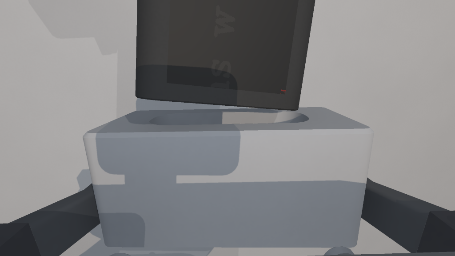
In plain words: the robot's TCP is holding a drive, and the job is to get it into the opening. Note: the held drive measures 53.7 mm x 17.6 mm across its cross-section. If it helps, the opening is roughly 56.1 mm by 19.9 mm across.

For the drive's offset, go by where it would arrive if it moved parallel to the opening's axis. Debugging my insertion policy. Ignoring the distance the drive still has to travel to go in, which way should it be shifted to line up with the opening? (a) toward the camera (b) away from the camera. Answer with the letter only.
b
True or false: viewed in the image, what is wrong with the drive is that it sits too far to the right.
False
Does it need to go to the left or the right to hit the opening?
right
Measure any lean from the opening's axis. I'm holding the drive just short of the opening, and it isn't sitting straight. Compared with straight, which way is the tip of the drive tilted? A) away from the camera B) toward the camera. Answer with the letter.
B
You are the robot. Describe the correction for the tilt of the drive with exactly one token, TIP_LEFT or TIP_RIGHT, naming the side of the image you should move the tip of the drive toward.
TIP_RIGHT
